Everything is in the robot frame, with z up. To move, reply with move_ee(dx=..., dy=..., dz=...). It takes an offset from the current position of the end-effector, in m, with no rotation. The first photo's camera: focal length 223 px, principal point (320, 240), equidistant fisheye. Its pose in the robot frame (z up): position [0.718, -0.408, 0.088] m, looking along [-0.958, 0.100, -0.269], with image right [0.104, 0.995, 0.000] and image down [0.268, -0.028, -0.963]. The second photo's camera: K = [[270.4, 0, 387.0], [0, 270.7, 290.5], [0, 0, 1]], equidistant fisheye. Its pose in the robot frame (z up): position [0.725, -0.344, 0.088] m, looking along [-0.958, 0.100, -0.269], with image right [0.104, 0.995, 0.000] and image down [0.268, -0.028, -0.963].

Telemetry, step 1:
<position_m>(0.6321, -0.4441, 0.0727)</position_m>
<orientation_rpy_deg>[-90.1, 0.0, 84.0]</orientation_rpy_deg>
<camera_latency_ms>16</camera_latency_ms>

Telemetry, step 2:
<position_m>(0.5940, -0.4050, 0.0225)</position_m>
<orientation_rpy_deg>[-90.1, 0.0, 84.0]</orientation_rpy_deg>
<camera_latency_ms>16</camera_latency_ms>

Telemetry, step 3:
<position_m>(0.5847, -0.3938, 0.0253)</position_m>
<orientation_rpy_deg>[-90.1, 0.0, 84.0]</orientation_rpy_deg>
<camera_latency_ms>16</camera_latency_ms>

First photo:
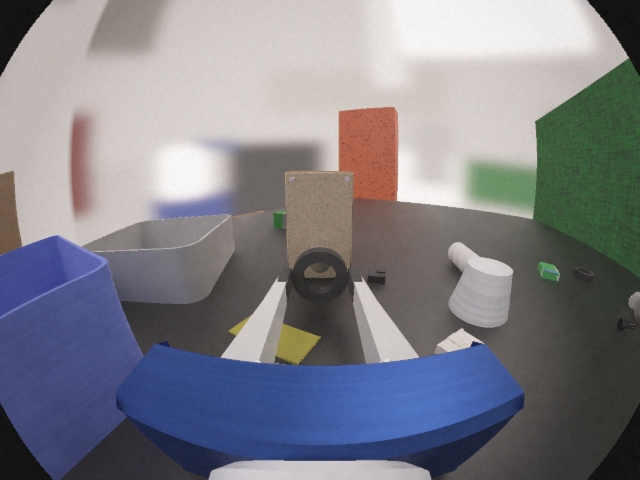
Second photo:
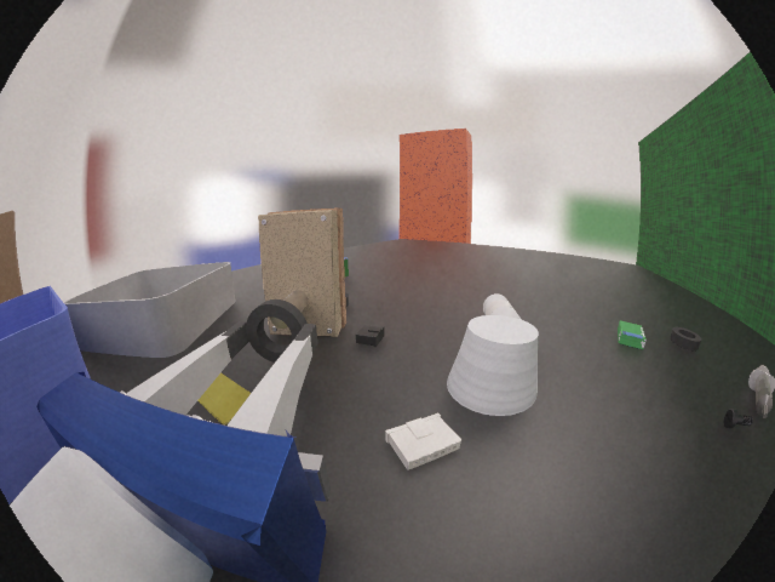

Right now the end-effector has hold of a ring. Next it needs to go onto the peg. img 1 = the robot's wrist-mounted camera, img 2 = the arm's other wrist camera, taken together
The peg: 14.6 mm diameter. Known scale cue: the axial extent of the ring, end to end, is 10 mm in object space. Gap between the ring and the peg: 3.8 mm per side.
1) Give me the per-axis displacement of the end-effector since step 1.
(-0.0474, 0.0503, -0.0474)
